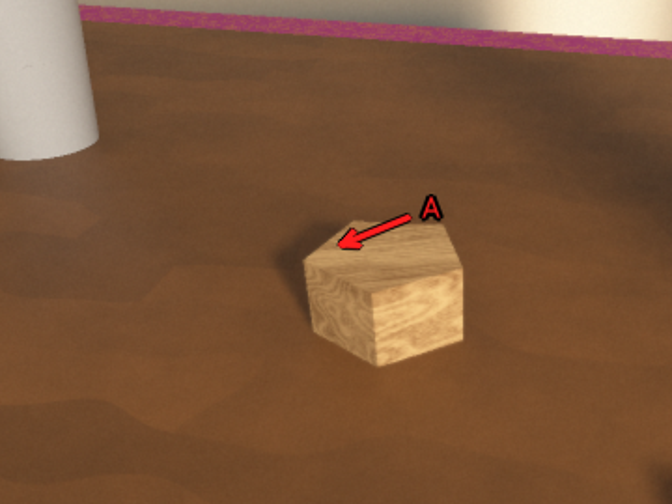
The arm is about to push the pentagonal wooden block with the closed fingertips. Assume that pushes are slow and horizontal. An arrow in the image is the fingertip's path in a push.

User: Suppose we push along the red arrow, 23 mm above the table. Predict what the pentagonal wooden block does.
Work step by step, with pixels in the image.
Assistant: The push goes from [408, 217] to [342, 244].
In the image, it goes mostly left.
The center of mass is at [389, 288]. Projected to the push's height, it's at [388, 267].
The push's line passes above the center of mass.
Pushing left, above the center of mass, turns it counterclockwise.
Answer: It slides, and turns counterclockwise by about 30° (seen from above).
